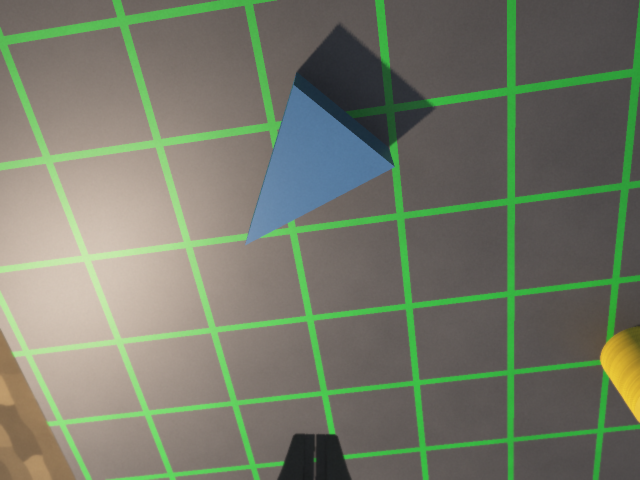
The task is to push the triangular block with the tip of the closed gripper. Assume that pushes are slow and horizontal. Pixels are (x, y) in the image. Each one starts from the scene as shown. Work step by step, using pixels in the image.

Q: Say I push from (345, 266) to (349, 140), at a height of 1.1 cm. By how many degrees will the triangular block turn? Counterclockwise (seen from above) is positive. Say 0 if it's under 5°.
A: Center of mass: (310, 159)
Looking along the push, its line passes 1.6 cm right of the center of mass.
Pushing on the right turns it counterclockwise.
Answer: 31

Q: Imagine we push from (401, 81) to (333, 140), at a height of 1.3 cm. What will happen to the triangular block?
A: Center of mass: (310, 159)
The line of the push goes through the center of mass.
That leaves almost no lever to turn it.
Answer: It slides along with almost no turn.

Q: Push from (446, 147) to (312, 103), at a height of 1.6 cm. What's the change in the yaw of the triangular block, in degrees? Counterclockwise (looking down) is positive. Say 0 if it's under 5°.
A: Center of mass: (310, 159)
Looking along the push, its line passes 2.3 cm right of the center of mass.
Pushing on the right turns it counterclockwise.
Answer: 14
